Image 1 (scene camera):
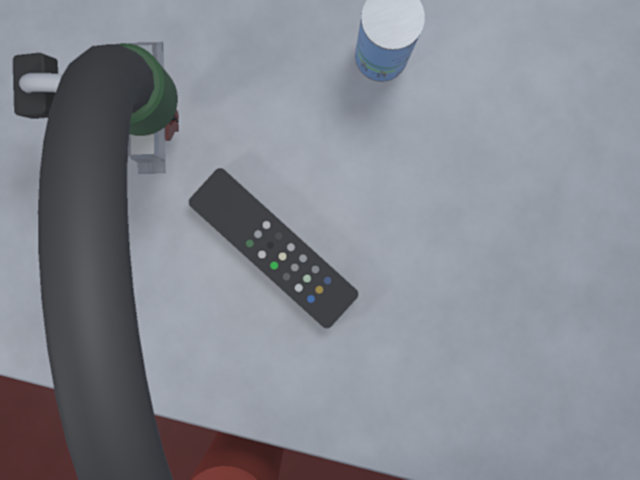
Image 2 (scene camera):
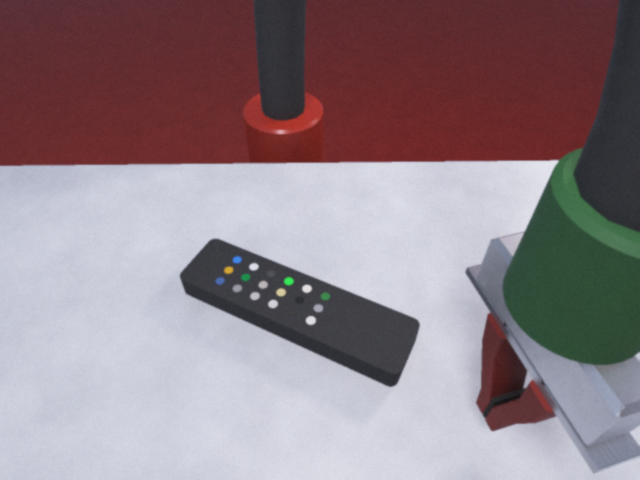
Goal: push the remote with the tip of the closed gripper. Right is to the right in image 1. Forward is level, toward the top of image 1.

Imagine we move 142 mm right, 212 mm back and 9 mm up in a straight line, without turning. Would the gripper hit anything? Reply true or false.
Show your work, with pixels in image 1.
Path of the gripper's tip: (166, 121) to (313, 343)
Height above the table: 26 mm to 35 mm
Nothing is in the way.
Answer: false
